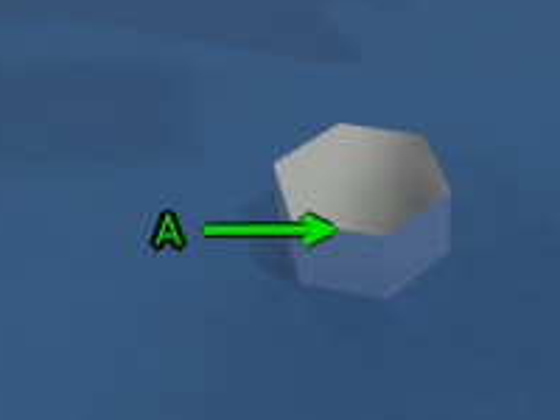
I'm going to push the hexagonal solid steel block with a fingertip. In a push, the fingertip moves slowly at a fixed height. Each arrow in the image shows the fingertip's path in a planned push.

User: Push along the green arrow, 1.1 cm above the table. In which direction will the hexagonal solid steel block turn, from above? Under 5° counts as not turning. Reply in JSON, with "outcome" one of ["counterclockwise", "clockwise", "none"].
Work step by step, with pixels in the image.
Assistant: The push goes from [207, 230] to [328, 229].
In the image, it goes mostly right.
The center of mass is at [362, 208]. Projected to the push's height, it's at [361, 199].
The push's line passes below the center of mass.
Pushing right, below the center of mass, turns it counterclockwise.
Answer: {"outcome": "counterclockwise"}
